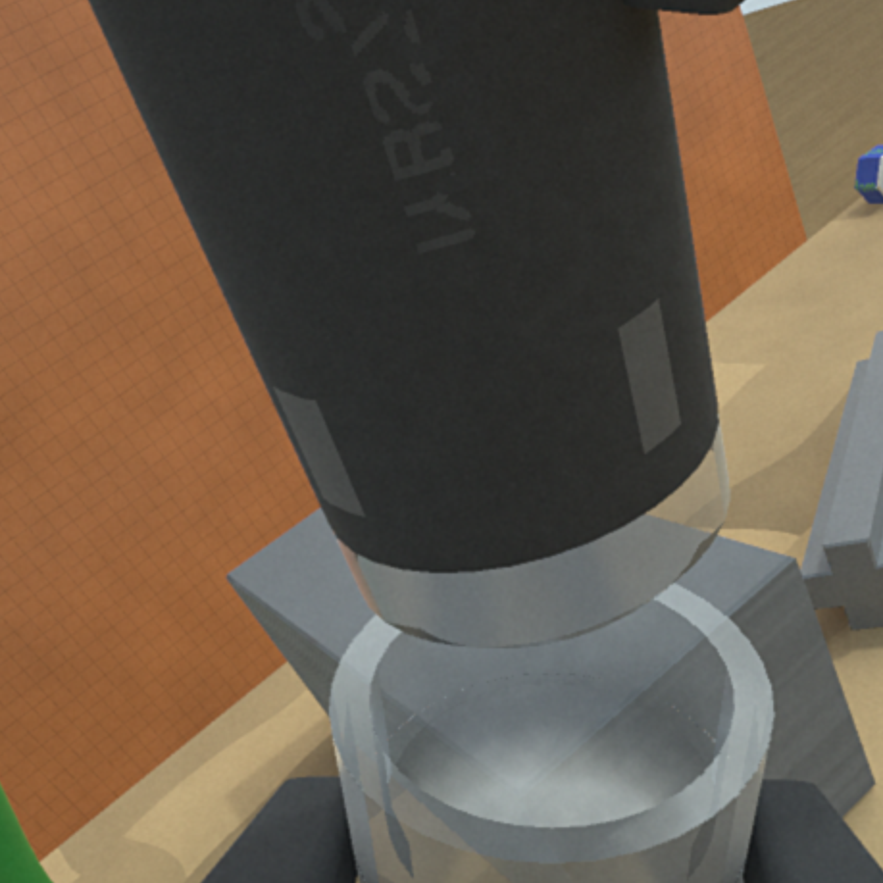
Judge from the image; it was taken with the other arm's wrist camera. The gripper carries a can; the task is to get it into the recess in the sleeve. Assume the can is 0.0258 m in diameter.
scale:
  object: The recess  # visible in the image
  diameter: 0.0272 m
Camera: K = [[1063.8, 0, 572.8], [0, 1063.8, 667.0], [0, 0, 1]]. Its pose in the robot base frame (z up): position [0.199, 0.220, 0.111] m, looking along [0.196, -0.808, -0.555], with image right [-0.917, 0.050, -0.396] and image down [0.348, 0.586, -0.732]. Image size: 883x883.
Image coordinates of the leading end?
(546, 541)

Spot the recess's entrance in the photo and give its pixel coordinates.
(552, 686)

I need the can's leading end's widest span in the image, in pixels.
317

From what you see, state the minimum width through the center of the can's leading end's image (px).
178

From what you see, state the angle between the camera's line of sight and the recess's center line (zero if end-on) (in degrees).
47

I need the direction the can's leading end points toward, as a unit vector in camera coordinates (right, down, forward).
[0.22, 0.73, 0.65]

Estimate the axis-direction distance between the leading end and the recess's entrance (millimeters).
12

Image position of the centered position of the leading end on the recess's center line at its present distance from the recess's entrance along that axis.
(553, 558)

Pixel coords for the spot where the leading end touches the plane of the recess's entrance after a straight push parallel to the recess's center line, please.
(545, 669)

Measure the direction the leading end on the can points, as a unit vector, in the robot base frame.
[0.17, -0.09, -0.98]

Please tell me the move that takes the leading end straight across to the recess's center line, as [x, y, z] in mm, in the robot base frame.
[-0.4, 1.9, -0.4]

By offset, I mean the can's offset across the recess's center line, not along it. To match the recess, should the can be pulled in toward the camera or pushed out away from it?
Pulled in

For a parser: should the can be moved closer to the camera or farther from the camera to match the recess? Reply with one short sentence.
It should be moved closer to the camera.

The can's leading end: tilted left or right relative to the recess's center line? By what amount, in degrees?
14 degrees right

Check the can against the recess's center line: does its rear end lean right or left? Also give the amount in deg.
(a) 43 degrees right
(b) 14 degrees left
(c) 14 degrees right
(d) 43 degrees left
b

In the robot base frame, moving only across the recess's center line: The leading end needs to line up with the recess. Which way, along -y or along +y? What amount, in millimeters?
2 mm +y

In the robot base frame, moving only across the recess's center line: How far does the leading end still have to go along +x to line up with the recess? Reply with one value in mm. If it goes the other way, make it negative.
0
